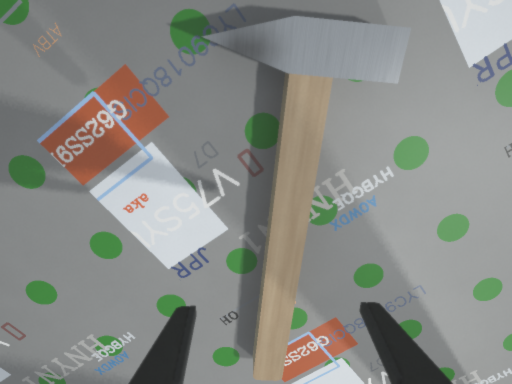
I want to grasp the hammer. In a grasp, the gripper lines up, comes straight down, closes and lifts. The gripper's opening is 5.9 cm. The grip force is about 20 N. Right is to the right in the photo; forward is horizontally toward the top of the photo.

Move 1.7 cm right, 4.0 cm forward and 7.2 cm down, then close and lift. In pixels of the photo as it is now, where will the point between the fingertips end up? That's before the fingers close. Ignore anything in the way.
(301, 147)

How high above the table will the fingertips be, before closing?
0.3 cm

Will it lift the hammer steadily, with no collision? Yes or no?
Yes

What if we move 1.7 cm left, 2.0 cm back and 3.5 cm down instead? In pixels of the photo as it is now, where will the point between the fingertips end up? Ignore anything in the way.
(235, 288)

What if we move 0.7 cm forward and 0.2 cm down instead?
(278, 287)

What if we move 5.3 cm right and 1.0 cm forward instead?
(428, 282)

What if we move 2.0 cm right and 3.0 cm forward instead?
(341, 234)
